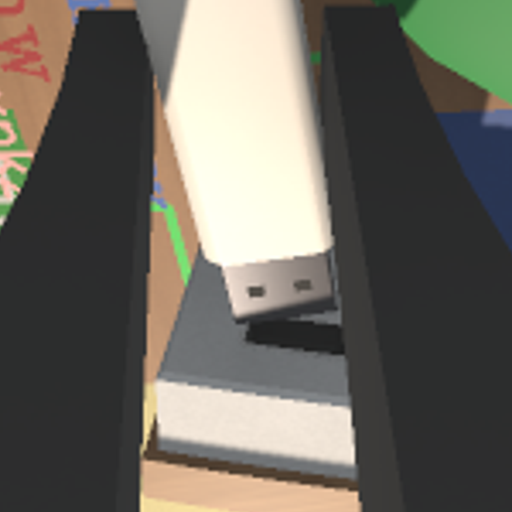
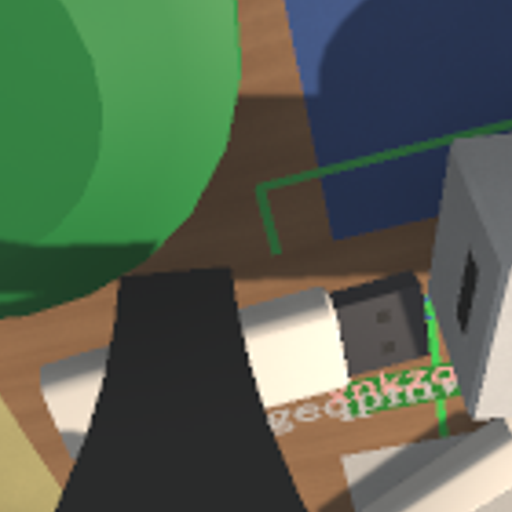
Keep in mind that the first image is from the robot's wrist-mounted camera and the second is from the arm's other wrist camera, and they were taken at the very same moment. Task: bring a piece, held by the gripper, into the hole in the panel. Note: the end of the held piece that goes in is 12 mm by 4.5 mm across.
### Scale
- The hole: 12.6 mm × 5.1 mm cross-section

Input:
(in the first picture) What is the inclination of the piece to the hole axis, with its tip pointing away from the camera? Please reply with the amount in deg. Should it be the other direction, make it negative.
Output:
6.2
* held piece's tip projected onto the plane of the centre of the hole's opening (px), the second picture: (467, 309)
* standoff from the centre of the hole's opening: 6.2 mm
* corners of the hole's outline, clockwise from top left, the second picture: (469, 246), (479, 271), (464, 339), (455, 314)

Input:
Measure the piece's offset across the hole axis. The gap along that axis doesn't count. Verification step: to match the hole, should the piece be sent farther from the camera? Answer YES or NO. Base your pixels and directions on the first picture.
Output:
YES

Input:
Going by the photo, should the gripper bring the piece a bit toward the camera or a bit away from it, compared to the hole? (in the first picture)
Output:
A bit away from the camera, 1.2 mm.
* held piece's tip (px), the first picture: (285, 304)
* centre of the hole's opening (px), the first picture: (298, 334)
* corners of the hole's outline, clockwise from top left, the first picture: (251, 313), (352, 326), (347, 356), (243, 342)
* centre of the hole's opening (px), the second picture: (466, 293)
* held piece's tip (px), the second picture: (421, 312)

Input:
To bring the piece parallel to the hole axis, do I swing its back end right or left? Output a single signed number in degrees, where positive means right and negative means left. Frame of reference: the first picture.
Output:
9.3
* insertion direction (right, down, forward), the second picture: [0.99, -0.08, -0.08]

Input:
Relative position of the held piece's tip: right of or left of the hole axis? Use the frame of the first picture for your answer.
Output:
left

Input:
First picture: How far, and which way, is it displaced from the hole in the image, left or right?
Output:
1.7 mm left
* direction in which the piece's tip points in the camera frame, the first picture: [0.19, 0.76, 0.62]
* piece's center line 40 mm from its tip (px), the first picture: (227, 40)
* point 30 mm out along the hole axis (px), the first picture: (308, 137)
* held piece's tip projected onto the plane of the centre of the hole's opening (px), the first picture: (283, 341)

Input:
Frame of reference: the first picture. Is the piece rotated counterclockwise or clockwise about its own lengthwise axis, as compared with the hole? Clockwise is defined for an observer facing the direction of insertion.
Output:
counterclockwise
